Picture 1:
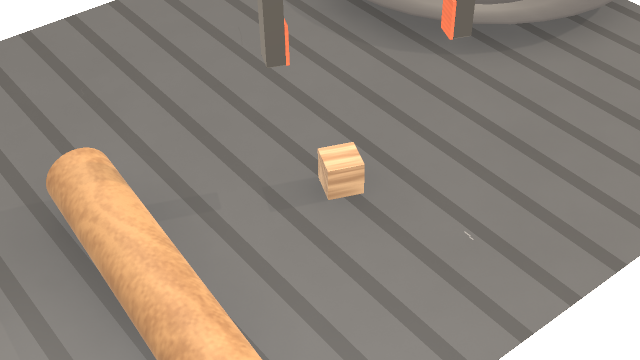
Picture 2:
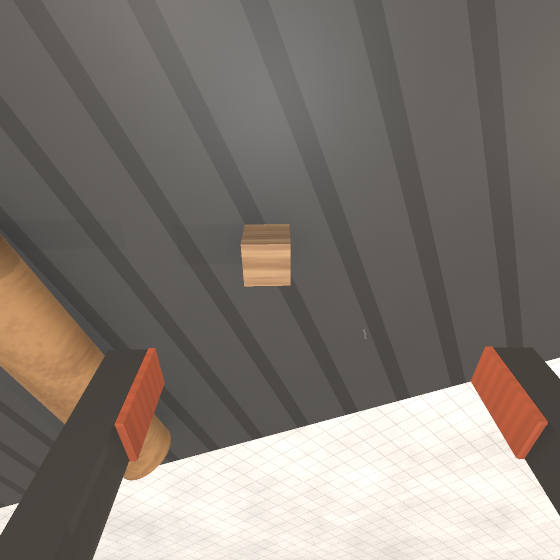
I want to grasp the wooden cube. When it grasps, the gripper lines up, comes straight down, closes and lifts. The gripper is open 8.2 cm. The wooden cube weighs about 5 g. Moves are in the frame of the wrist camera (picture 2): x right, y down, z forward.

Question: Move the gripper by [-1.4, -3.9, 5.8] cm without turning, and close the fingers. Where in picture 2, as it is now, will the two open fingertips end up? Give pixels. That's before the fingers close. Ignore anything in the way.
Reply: [174, 239] and [367, 238]

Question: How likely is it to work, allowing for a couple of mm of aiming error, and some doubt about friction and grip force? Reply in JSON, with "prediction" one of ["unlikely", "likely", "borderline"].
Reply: {"prediction": "likely"}
